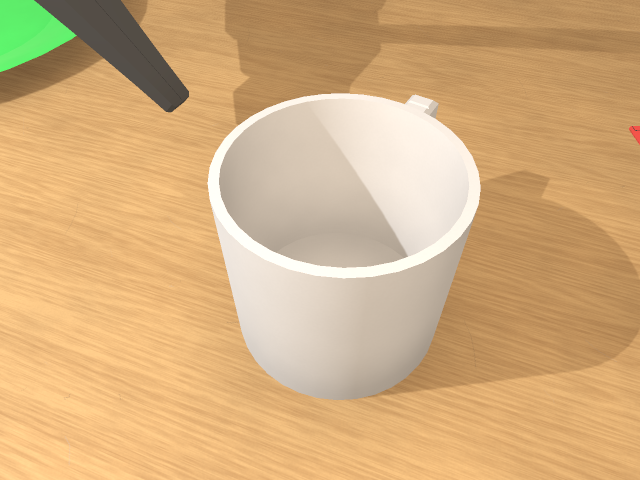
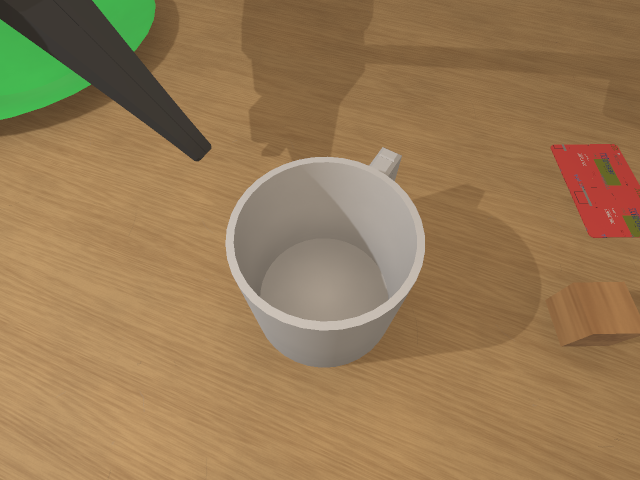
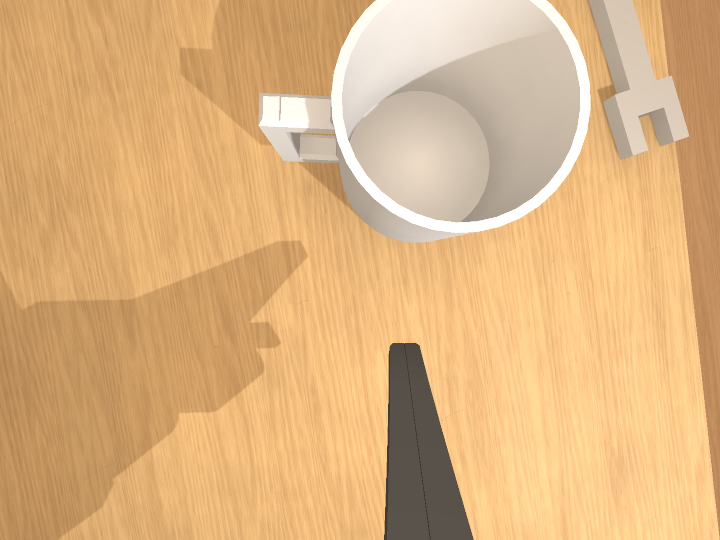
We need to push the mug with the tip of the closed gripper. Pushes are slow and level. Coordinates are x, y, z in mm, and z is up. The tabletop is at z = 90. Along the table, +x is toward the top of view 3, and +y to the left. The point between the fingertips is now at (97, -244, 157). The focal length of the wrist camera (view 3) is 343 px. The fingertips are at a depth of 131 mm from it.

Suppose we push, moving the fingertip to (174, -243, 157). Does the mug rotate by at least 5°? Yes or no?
Yes
